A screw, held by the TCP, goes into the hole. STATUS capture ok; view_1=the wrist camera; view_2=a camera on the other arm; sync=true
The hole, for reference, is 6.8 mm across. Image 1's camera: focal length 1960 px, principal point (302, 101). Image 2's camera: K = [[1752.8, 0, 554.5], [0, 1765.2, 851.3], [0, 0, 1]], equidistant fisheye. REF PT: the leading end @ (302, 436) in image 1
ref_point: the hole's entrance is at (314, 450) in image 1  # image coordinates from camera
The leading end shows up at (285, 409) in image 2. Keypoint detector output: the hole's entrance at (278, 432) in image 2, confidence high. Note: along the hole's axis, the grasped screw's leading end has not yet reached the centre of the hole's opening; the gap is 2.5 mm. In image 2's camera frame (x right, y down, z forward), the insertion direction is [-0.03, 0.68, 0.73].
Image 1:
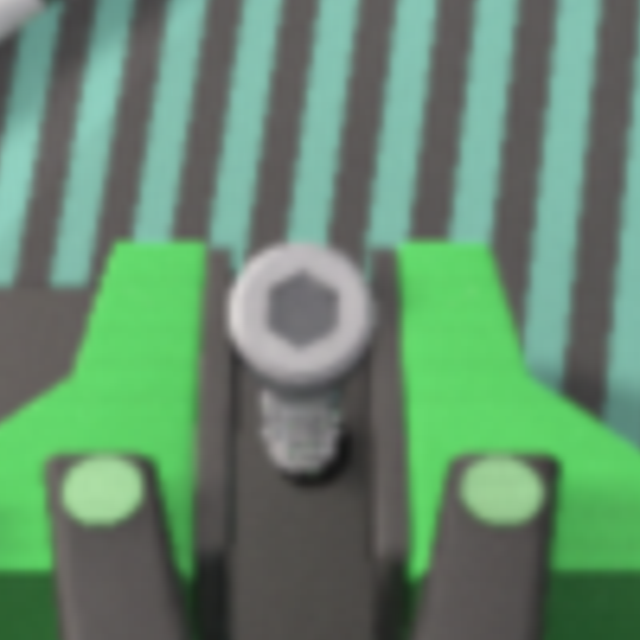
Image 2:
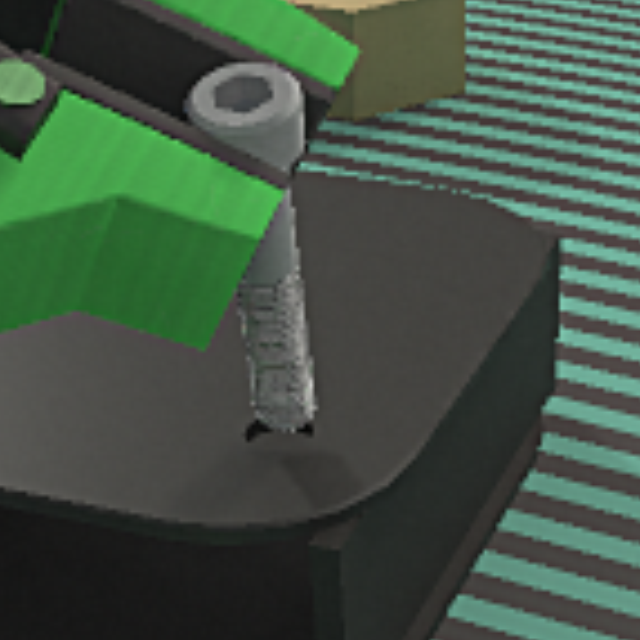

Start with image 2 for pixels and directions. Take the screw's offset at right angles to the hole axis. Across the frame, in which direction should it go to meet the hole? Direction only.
left

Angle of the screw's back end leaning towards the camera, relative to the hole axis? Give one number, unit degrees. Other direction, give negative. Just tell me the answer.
17

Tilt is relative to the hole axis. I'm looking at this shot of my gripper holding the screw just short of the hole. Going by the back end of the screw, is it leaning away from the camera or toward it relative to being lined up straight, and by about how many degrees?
Toward the camera, 17°

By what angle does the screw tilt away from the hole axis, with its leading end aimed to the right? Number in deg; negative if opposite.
3

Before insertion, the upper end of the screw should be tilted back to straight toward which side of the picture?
Right
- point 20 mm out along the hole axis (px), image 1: (240, 418)
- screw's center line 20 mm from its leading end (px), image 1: (302, 380)
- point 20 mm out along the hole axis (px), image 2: (264, 251)
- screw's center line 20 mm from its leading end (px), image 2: (265, 264)
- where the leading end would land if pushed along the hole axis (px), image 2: (287, 431)
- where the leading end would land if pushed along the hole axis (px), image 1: (310, 440)

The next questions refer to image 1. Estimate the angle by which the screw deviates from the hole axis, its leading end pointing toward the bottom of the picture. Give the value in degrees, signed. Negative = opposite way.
11
